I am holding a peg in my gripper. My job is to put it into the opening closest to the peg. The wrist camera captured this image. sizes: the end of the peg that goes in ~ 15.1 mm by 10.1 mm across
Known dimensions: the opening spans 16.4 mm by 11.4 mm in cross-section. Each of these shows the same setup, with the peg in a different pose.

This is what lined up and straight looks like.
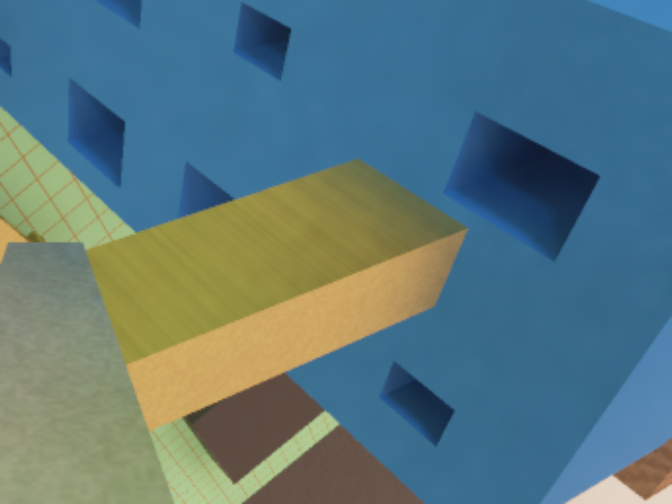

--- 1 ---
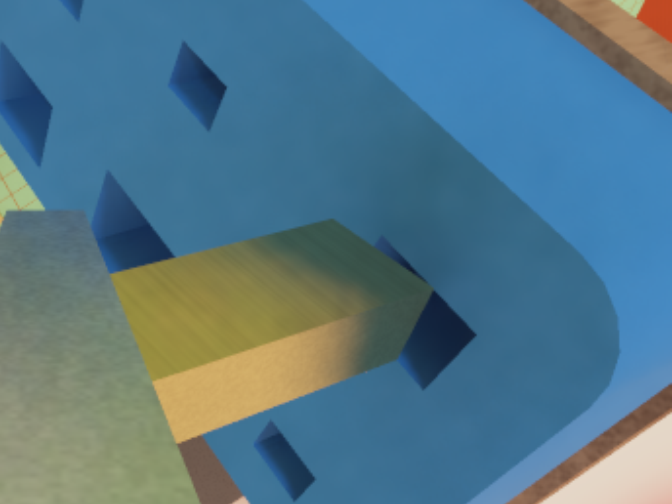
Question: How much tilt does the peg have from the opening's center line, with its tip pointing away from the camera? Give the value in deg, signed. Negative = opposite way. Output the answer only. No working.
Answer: +4
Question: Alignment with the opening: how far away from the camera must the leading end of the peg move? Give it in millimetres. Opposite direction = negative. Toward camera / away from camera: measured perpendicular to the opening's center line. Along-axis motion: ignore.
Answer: +2.5
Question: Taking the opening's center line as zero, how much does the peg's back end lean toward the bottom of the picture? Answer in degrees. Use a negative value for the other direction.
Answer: -2
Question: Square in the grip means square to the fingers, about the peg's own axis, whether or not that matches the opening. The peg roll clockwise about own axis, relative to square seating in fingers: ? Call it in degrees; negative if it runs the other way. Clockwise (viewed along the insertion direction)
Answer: 0

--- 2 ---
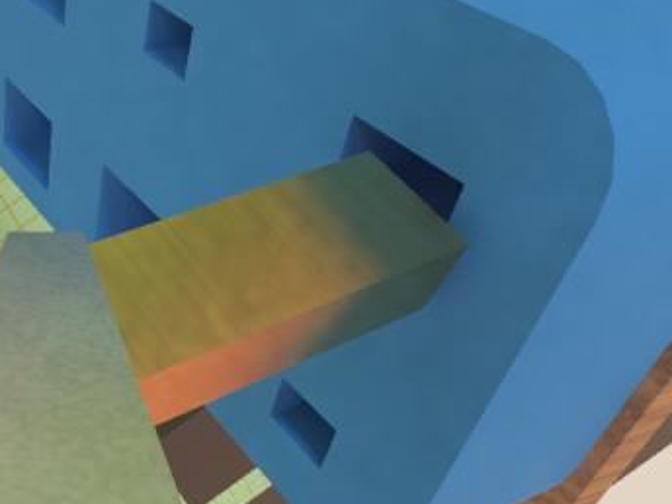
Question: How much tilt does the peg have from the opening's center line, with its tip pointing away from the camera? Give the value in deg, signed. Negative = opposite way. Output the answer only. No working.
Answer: 0
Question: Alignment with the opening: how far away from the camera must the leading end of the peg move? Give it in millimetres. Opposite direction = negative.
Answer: +1.9
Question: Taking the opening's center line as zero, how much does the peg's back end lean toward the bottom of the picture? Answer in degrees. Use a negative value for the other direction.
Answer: +4
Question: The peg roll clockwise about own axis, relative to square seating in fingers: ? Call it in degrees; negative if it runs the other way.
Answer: +11

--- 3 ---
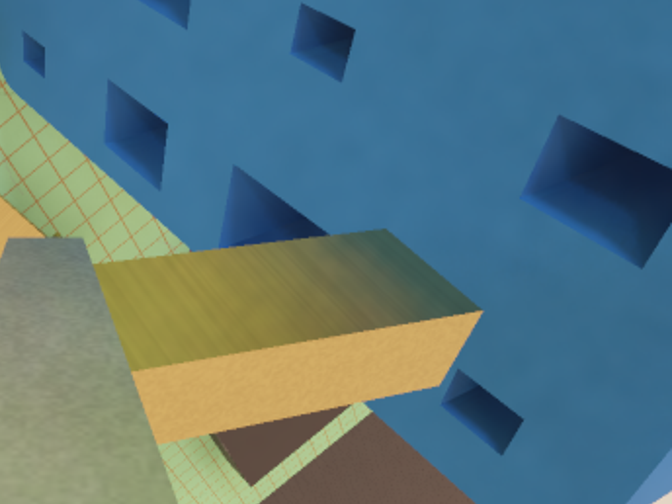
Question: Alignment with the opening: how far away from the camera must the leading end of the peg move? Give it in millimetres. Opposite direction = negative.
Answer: -5.6
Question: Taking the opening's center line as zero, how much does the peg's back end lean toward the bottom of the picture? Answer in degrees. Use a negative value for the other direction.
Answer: -11
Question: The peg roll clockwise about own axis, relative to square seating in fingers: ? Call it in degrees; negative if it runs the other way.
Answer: -1

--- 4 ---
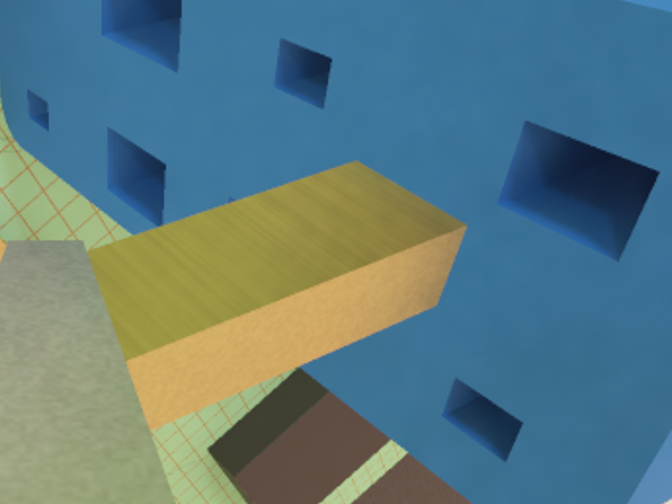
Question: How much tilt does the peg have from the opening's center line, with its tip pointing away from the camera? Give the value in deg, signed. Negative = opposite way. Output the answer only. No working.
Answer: 0
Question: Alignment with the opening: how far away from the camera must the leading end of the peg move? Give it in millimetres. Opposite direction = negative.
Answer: -1.2
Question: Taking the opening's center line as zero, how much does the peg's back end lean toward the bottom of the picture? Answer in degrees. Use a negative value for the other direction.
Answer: 0
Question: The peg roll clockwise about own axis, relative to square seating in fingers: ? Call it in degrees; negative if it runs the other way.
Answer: -2

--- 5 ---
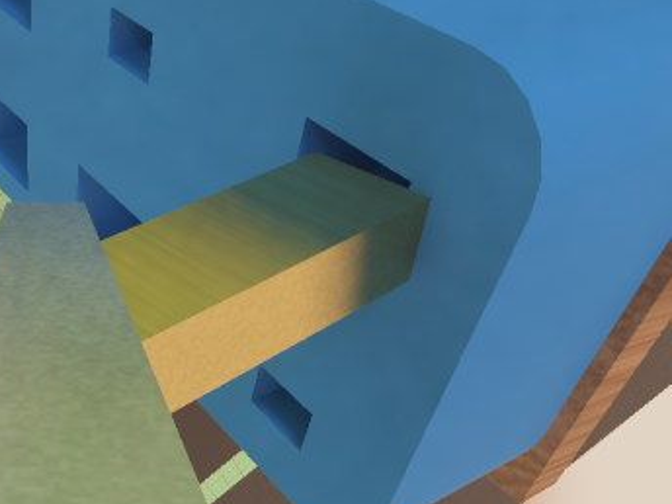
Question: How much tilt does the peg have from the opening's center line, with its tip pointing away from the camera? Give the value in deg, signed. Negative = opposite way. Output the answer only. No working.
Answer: +6
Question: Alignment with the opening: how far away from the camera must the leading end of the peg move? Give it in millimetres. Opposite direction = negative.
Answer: +2.9
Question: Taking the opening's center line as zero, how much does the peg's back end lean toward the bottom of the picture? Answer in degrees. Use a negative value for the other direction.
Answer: +4
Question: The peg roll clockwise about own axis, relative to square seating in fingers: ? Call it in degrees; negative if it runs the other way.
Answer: -6

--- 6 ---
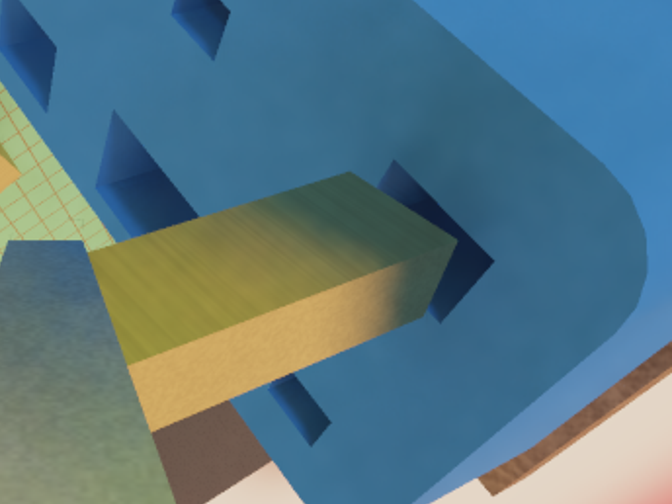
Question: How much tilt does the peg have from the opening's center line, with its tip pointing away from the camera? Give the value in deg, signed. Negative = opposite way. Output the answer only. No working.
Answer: +3
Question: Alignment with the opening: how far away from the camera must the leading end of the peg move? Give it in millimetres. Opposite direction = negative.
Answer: +1.9
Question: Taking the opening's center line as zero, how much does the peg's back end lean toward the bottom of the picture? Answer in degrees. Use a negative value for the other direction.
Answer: -1
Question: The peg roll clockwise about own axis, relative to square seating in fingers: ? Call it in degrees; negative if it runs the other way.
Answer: 0

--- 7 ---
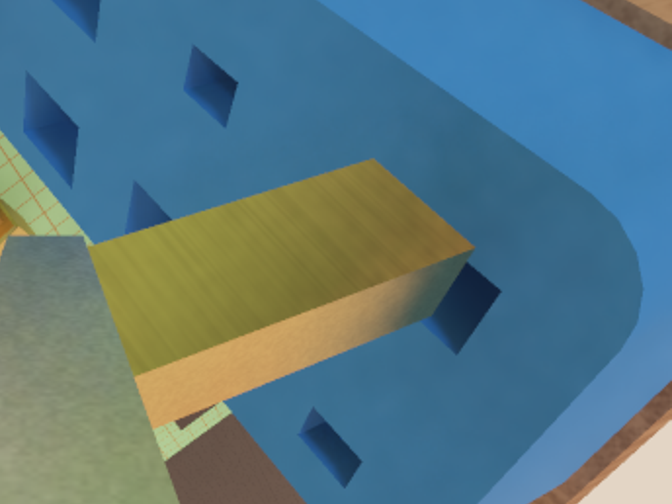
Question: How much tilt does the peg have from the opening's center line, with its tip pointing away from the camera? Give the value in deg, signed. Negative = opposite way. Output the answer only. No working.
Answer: -1
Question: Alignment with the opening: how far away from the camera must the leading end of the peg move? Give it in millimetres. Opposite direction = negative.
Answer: +9.7
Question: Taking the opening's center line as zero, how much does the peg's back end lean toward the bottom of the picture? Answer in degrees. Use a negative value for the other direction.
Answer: -1
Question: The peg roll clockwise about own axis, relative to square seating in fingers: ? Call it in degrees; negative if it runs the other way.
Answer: +8
